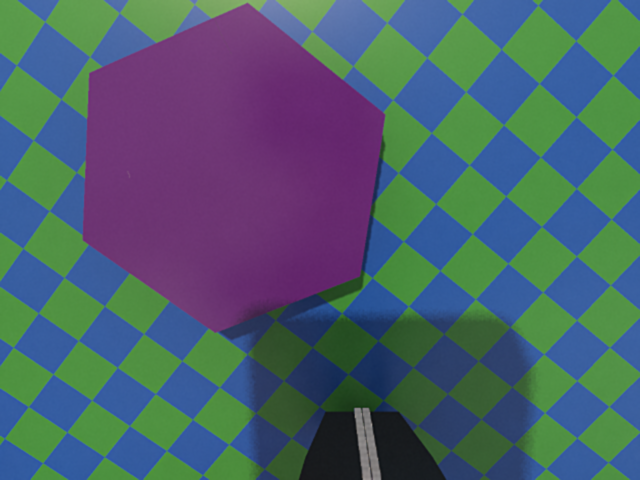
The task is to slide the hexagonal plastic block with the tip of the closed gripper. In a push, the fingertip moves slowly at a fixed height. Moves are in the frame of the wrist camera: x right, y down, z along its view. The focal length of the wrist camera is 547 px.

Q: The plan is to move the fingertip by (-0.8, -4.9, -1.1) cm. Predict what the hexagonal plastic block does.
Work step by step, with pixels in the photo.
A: The push goes from (361, 430) to (328, 218).
In the photo, it goes mostly up.
The center of mass is at (235, 175).
The push's line passes right of the center of mass.
Pushing up, right of the center of mass, turns it counterclockwise.
Answer: It slides, and turns counterclockwise by about 15° (seen from above).

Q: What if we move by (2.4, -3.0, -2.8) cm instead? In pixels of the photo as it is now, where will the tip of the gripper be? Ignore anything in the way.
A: (506, 320)

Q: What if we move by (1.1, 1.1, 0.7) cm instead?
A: (402, 466)

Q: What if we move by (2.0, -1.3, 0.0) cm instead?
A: (446, 373)
